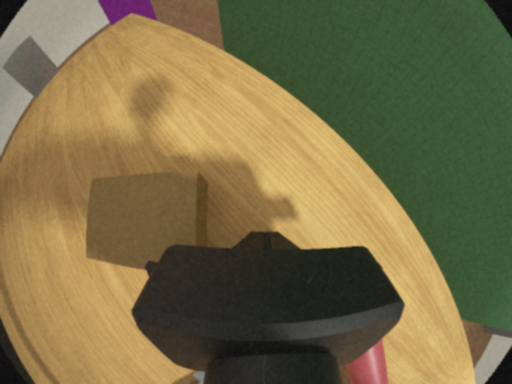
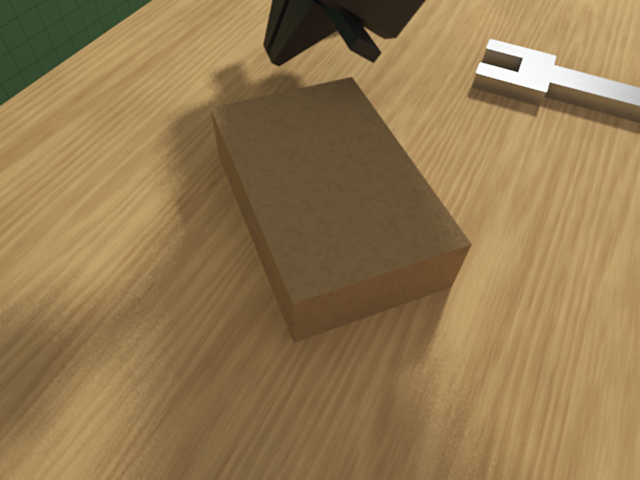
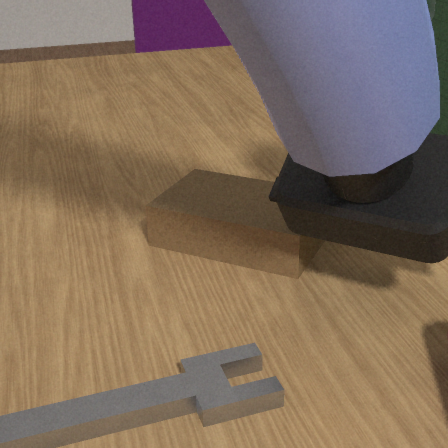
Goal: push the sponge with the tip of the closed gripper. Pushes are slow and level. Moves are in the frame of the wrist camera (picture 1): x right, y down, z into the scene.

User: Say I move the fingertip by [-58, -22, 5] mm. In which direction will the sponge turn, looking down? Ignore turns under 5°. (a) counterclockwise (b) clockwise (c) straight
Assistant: a

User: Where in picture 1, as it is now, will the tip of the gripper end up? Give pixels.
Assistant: [184, 200]

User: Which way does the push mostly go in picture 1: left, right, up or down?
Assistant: left

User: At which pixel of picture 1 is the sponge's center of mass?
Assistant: [140, 222]

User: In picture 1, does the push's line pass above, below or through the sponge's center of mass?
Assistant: Above it
